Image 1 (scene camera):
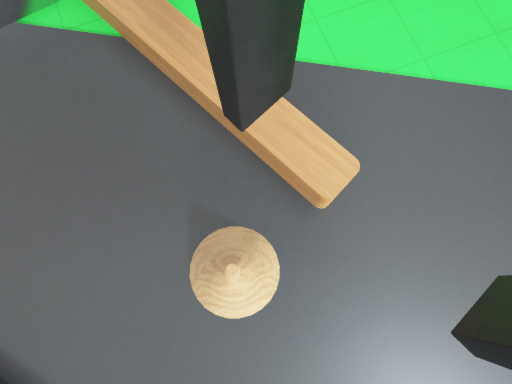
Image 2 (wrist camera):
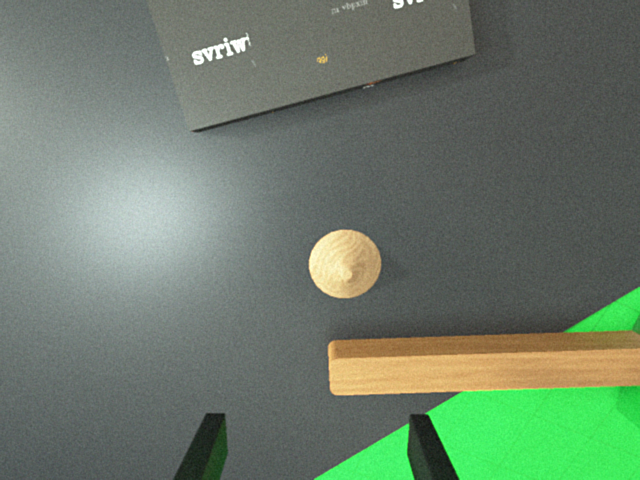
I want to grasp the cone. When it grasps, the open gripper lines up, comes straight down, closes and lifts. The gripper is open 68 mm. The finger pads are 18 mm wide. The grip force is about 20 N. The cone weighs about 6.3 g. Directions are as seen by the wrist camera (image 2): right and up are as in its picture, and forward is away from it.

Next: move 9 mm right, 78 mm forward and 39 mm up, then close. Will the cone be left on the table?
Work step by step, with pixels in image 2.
Open fingertips: [276, 295] and [389, 296]
Their height above the table: 8 mm
Way in: clear.
The fingers overlap it by 5 mm from their tips.
They meet a corner or a slope.
That's too steep for friction to hold.
Answer: Yes.

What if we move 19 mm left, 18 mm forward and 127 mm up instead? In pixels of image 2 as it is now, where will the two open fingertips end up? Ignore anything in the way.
[194, 113] and [353, 114]

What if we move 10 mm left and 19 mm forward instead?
[216, 409] and [374, 410]

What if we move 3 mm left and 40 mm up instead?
[219, 327] and [401, 328]

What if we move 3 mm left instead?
[219, 433] and [400, 434]

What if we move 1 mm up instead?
[226, 430] and [407, 431]

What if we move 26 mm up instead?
[226, 363] and [407, 364]

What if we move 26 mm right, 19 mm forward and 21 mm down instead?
[299, 457] and [456, 458]
